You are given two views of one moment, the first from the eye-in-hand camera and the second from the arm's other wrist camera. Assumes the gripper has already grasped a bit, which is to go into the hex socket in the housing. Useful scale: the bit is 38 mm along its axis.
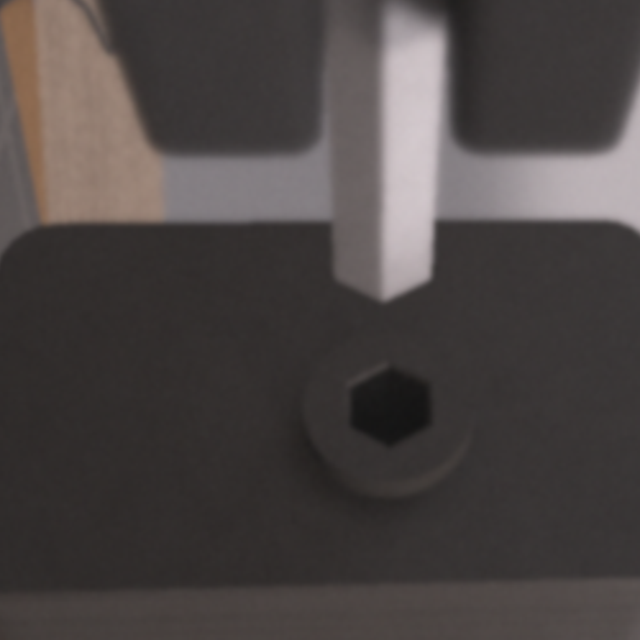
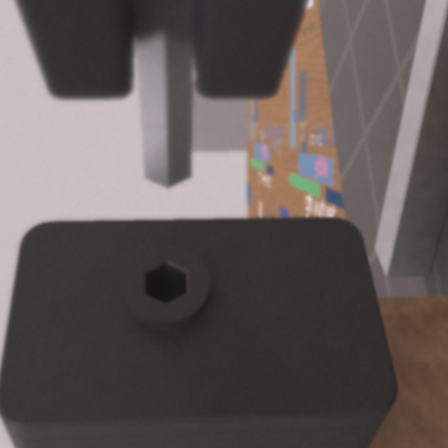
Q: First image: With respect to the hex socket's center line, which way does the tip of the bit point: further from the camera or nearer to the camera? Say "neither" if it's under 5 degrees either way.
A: neither

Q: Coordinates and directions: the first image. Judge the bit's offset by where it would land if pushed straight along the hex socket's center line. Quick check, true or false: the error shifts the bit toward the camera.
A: True

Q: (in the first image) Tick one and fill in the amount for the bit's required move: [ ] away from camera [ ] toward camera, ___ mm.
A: Away from camera, 2.6 mm

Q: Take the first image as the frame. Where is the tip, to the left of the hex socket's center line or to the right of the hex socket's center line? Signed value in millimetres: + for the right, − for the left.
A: -0.4
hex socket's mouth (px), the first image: x=388, y=404
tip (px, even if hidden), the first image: x=382, y=260
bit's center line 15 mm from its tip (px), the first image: x=383, y=123
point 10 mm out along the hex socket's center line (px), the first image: x=388, y=345
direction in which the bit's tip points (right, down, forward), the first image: [-0.06, 0.58, 0.81]
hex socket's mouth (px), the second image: x=166, y=282
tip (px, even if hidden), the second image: x=168, y=169
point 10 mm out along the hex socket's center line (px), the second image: x=166, y=248
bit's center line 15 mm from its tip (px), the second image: x=166, y=94
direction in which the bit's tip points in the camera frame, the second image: [-0.03, 0.66, 0.75]
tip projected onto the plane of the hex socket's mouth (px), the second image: x=168, y=268
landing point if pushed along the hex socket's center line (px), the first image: x=384, y=431
